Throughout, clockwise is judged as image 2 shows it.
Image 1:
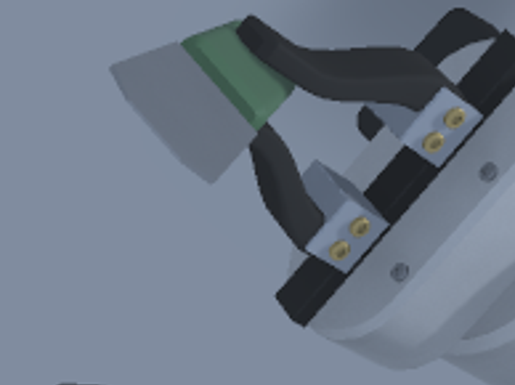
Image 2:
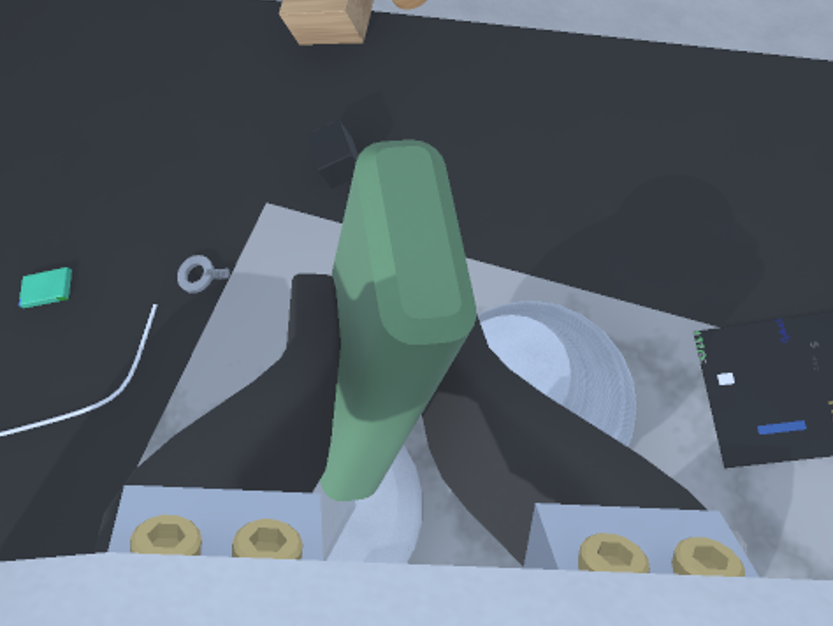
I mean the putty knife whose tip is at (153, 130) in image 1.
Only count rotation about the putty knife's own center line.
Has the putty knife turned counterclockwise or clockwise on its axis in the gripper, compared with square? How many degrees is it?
counterclockwise, 9°

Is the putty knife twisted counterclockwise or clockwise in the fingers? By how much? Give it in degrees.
counterclockwise, 9°
